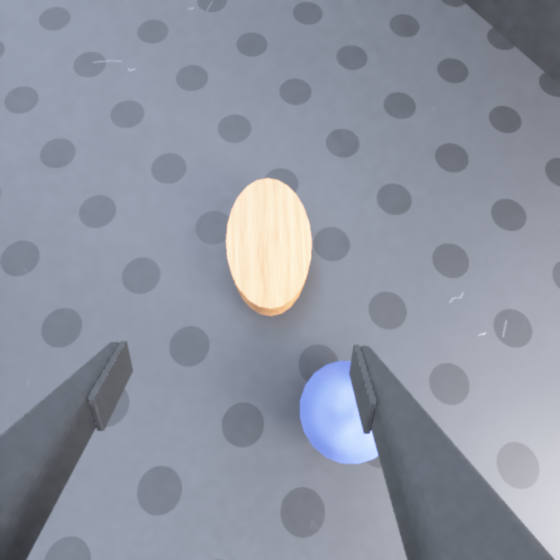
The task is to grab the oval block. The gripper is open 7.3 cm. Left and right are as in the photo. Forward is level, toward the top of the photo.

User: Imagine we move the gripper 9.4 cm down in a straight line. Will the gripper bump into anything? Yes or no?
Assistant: Yes
